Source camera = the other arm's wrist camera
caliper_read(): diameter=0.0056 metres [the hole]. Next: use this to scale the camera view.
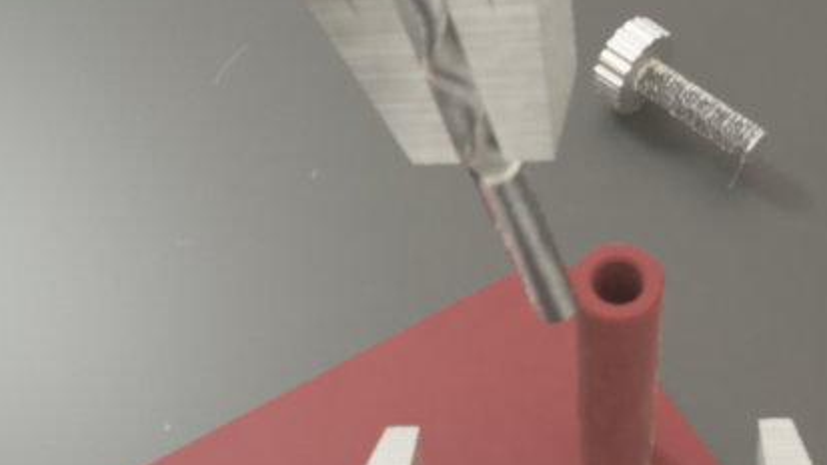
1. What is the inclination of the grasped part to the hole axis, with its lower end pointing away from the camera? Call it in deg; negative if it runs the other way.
2
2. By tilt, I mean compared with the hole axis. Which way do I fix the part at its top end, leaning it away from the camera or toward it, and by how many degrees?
Away from the camera, 2°
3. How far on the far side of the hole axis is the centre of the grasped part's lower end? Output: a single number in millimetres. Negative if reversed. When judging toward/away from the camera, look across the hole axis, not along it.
-6.6
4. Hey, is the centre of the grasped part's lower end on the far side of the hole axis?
No
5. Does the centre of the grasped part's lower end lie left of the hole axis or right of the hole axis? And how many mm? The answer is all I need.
Left, 6.5 mm
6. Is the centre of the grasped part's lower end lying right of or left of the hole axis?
Left
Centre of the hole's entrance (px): (618, 280)
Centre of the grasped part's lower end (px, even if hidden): (556, 305)
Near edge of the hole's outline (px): (619, 303)
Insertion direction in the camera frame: [-0.02, 0.45, 0.89]
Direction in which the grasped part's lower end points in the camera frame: [0.15, 0.40, 0.90]
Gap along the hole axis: 6.0 mm
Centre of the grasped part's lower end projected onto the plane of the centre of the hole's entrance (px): (558, 335)
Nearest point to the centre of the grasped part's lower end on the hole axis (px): (619, 250)
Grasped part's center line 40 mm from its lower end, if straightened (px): (539, 28)
